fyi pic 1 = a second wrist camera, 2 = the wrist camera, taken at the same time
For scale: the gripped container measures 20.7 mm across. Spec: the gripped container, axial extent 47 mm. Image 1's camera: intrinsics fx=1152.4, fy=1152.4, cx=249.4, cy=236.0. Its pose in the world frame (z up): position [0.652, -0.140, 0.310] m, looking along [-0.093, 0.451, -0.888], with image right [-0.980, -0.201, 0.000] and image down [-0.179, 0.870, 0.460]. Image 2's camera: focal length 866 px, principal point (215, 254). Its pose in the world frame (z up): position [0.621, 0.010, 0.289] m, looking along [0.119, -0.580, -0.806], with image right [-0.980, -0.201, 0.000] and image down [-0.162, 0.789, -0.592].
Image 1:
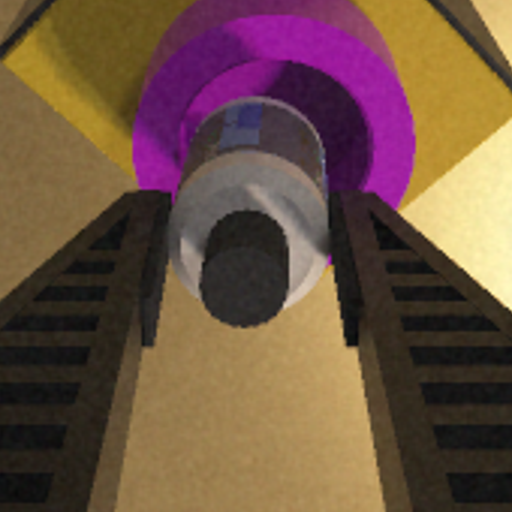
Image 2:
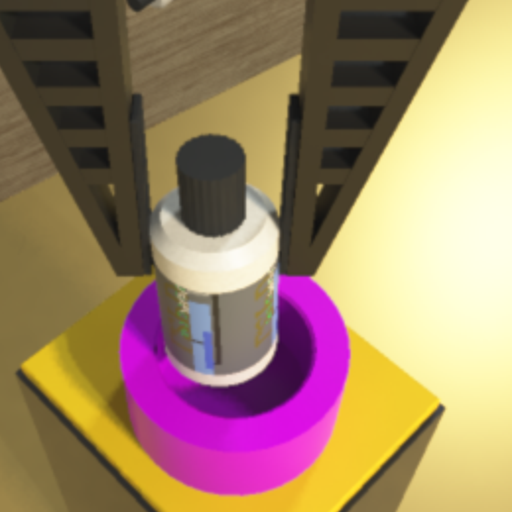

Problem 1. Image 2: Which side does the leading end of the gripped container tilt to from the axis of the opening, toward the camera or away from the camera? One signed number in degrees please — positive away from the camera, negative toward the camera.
-5
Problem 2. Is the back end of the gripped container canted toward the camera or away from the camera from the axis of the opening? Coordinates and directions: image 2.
away
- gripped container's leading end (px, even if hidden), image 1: (256, 158)
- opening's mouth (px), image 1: (273, 152)
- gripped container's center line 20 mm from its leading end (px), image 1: (251, 204)
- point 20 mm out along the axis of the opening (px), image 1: (276, 210)
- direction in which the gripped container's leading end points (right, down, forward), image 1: [0.04, -0.38, 0.93]
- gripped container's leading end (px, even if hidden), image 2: (220, 344)
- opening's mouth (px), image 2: (234, 344)
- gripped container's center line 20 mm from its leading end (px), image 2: (217, 276)
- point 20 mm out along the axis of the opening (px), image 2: (237, 285)
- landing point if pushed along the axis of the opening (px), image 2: (220, 347)
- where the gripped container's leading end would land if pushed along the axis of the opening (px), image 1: (256, 156)
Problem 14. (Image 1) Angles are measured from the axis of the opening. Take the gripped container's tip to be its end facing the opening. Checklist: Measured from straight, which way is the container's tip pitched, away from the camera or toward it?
The tip is pitched 5° away from the camera.
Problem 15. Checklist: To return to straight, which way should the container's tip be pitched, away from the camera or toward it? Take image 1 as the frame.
The tip should be pitched 5° toward the camera.
